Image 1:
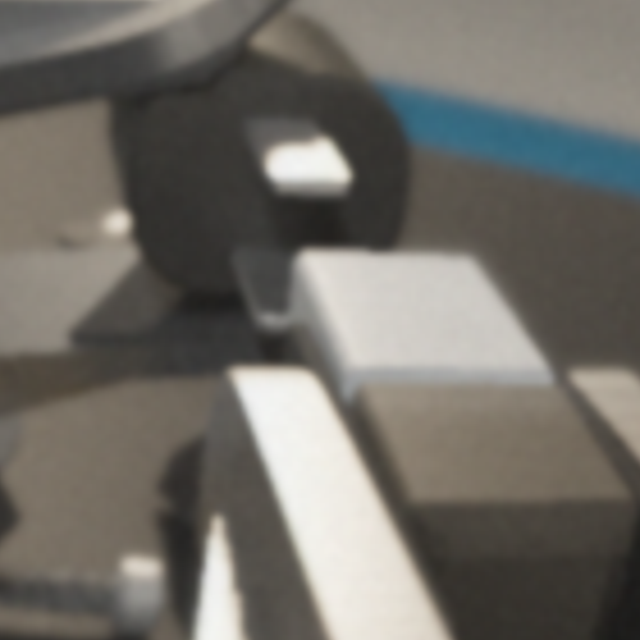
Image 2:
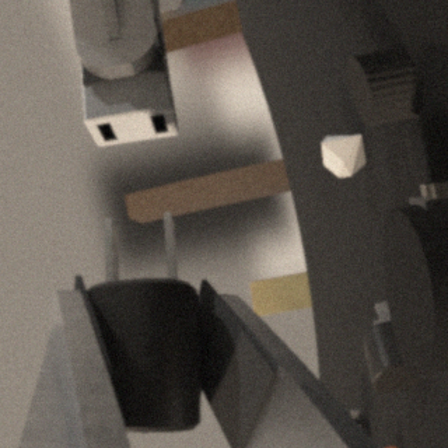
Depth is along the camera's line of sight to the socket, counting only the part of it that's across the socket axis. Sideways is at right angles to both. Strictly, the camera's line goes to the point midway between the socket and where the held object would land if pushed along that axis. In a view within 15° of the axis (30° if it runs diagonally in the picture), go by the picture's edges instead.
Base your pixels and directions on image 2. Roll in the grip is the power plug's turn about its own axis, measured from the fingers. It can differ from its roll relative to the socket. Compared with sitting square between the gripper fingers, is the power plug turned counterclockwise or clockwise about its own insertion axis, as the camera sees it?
Counterclockwise

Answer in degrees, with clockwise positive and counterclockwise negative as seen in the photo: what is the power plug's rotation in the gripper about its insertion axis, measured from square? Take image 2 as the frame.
-26.6°

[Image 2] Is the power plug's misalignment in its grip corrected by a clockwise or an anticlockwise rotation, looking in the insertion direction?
Clockwise
